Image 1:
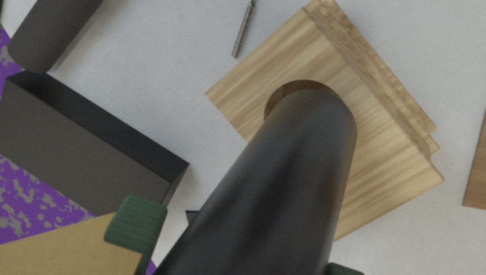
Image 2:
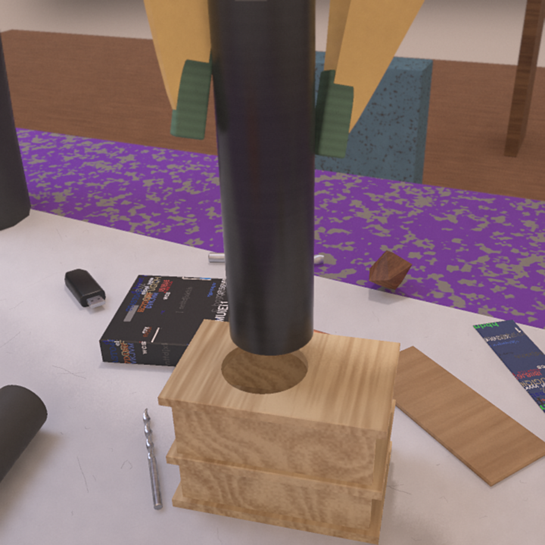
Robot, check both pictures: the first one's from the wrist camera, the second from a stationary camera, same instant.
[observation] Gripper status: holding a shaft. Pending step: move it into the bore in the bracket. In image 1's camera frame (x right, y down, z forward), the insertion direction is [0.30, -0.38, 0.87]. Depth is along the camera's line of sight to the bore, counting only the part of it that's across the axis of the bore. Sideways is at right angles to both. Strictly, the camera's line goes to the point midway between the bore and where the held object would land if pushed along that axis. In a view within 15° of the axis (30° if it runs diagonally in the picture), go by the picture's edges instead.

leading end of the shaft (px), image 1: [311, 131]
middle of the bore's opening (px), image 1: [305, 121]
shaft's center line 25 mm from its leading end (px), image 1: [295, 166]
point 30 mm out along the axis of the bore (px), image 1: [286, 158]
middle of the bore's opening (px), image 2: [264, 365]
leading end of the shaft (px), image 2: [271, 330]
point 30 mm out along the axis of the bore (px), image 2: [261, 291]
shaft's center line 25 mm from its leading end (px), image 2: [269, 266]
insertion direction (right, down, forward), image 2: [0.03, 0.87, 0.50]
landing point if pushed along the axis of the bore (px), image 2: [272, 359]
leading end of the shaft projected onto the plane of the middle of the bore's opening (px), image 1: [317, 118]
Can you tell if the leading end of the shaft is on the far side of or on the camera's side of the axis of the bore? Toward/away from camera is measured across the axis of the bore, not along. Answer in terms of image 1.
camera's side
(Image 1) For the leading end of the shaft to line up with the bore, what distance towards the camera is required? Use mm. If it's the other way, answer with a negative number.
-2.9
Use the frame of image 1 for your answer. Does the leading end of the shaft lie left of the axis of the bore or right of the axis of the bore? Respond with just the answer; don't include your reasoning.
right
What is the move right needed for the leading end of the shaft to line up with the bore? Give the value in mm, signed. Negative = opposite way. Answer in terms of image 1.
-3.4
